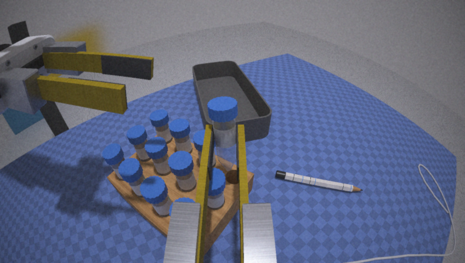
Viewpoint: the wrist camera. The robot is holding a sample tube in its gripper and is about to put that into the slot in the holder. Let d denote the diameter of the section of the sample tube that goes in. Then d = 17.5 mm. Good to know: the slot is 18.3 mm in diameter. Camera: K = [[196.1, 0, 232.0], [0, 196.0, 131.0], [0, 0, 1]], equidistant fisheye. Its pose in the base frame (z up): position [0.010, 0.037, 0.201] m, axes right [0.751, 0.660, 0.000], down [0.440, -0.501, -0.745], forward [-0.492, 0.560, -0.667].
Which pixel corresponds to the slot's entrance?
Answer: (234, 176)
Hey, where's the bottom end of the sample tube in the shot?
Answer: (228, 169)
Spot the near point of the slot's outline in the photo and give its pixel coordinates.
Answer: (234, 184)
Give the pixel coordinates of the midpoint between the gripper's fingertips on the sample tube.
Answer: (225, 131)
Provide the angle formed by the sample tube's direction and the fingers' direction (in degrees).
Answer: 95°
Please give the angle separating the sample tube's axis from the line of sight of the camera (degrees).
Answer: 42°
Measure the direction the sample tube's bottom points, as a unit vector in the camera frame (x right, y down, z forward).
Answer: [0.05, 0.80, 0.60]
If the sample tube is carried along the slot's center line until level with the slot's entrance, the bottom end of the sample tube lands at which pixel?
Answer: (228, 180)
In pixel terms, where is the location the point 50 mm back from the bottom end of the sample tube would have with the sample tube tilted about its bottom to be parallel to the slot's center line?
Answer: (227, 129)
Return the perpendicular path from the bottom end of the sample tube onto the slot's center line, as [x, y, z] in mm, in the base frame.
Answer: [1.4, 6.7, 0.0]
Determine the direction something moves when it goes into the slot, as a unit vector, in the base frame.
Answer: [0.00, 0.00, -1.00]
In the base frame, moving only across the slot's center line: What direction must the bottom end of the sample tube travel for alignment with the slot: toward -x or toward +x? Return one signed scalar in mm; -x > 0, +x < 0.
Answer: -1.4
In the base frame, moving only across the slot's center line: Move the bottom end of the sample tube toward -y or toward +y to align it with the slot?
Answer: +y
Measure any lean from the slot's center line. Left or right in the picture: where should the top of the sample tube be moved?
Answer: Right
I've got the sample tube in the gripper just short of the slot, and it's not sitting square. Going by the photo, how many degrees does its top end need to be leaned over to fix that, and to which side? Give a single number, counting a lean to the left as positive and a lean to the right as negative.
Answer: -3°
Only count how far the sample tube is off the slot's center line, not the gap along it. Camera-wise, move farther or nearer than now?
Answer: Farther
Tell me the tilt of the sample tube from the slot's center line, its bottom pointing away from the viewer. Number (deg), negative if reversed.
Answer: -5
